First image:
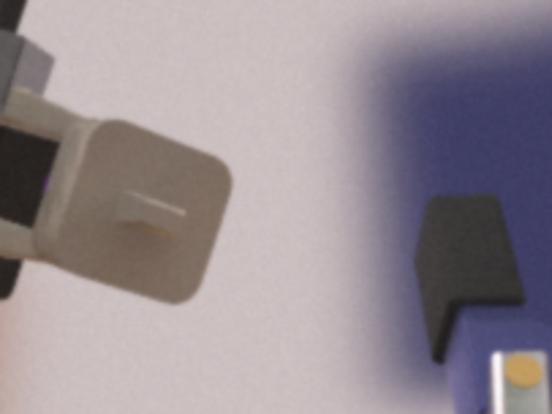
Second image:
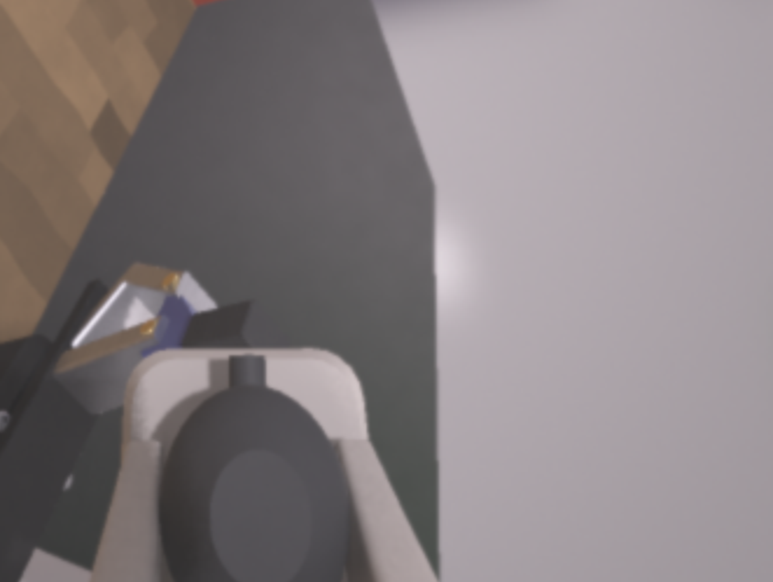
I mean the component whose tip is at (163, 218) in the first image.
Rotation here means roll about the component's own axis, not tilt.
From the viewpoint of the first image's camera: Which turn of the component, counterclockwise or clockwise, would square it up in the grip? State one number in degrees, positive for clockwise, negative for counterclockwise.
0.2
